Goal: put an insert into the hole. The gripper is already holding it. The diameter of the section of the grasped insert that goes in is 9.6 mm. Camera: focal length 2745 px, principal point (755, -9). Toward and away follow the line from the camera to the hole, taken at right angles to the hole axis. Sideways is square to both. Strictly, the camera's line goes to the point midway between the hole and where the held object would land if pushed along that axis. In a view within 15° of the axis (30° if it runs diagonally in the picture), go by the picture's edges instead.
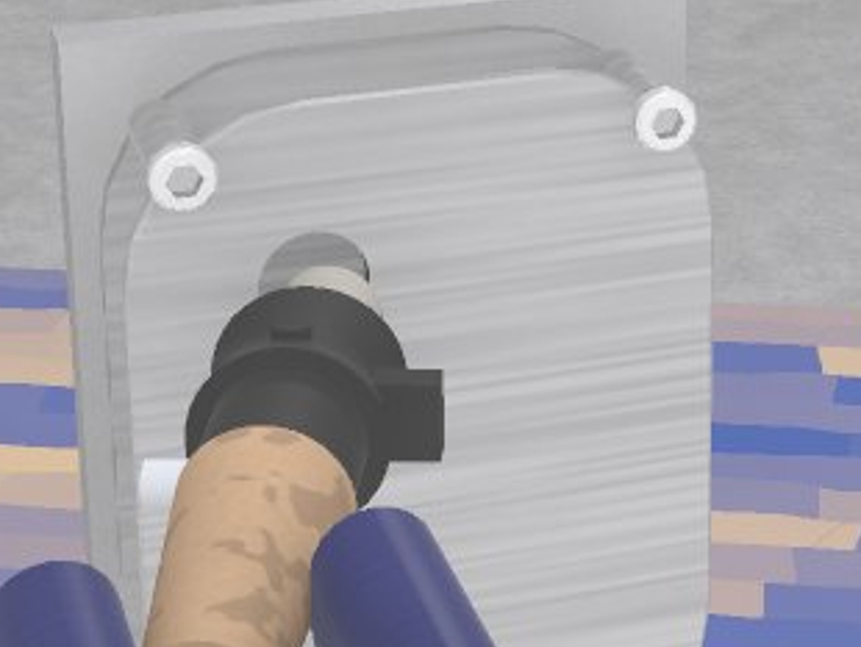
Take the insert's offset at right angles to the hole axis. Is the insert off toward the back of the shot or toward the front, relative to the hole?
Toward the back
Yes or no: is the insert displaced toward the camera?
No
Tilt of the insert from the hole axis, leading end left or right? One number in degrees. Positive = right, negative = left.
+18
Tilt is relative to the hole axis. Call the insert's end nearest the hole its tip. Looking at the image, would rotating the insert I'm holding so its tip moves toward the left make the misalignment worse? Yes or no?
No
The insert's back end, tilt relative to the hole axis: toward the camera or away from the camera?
toward
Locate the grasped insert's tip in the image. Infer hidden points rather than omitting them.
(330, 312)
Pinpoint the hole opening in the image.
(314, 284)
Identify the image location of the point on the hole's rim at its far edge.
(339, 328)
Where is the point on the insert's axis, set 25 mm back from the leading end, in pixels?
(289, 437)
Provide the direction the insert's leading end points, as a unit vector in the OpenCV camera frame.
[-0.01, -0.29, 0.96]
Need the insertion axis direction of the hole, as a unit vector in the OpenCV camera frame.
[-0.36, -0.28, 0.89]
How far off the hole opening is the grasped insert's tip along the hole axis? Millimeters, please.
3.4 mm
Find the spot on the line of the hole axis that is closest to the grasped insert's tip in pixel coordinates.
(322, 299)
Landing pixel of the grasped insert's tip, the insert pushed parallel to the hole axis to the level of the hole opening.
(322, 298)
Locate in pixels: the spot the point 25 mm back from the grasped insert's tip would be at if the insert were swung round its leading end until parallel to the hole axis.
(399, 431)
